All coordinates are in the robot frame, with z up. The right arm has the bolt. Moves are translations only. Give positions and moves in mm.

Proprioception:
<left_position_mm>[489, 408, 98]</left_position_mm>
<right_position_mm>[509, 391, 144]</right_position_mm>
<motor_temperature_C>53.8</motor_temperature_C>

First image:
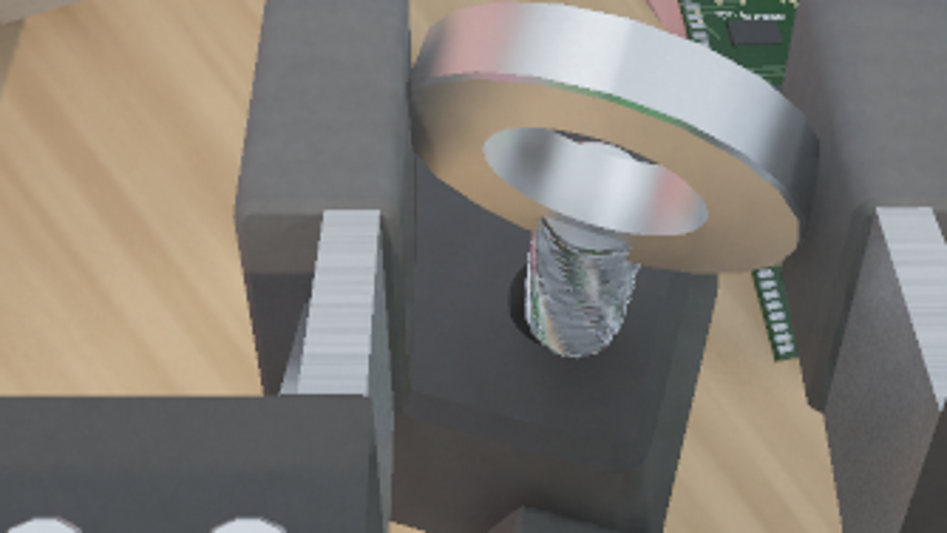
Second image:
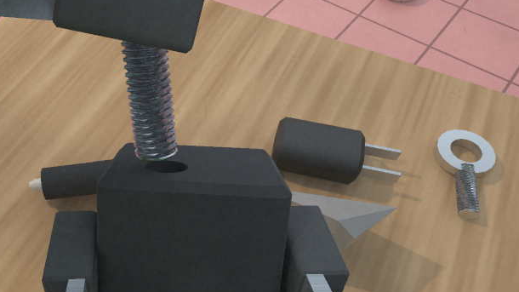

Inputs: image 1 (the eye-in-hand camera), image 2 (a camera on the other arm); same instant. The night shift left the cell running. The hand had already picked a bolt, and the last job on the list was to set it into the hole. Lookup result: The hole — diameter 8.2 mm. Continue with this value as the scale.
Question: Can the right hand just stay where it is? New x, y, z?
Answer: [509, 391, 144]
